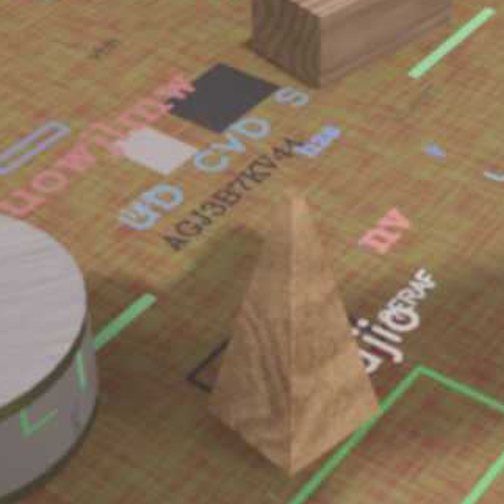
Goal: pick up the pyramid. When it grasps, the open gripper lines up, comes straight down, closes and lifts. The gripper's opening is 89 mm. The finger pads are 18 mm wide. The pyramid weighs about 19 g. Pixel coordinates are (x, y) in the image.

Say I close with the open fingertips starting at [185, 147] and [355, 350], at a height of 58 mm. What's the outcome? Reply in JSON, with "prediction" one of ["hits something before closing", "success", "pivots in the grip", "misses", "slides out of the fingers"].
{"prediction": "success"}
